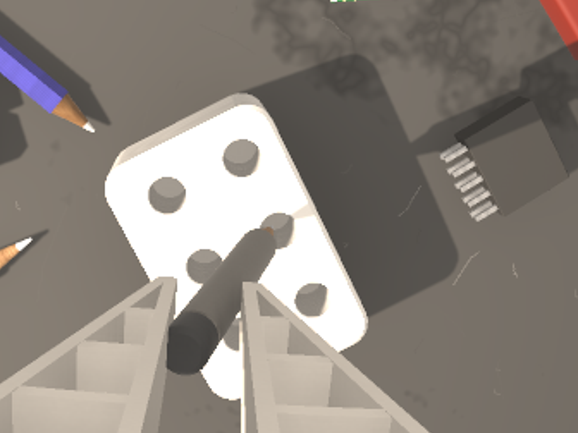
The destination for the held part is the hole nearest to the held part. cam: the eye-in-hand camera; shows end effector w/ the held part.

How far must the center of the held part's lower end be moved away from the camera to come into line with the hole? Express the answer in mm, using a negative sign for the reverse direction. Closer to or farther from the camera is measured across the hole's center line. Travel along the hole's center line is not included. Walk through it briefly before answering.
Leading end at (271, 227), hole at (279, 231)
Gap along the axis ≈ 2.7 mm
Pushed straight in, it lands at (271, 224)
Its miss has a component of 8.4 px towards the camera
Scale that way ≈ 3.75 px/mm
Offset = 8.4 / 3.75 = 2.2 mm
Answer: 2.2

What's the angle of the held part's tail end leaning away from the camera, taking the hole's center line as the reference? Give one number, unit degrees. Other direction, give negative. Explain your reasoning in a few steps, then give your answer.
Leading end at (271, 227)
50 mm back along its center line: (231, 284)
If it were straight, that would be at (292, 288)
The difference has a component of 21.8 px towards the camera
At about 4.72 px/mm, that's 21.8 / 4.72 = 4.6 mm
Its tail end leans asin(4.6 / 50) = 5° that way, so its leading end points away from the camera
Answer: -5

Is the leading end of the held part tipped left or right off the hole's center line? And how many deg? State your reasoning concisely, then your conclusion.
Leading end at (271, 227)
50 mm back along its center line: (231, 284)
If it were straight, that would be at (292, 288)
The difference has a component of 56.5 px left
At about 4.98 px/mm, that's 56.5 / 4.98 = 11.3 mm
Its tail end leans asin(11.3 / 50) = 13° that way, so its leading end points right
Answer: right, 13°
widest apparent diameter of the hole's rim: 38 px
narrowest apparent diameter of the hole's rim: 36 px
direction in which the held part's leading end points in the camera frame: [0.20, -0.20, 0.96]
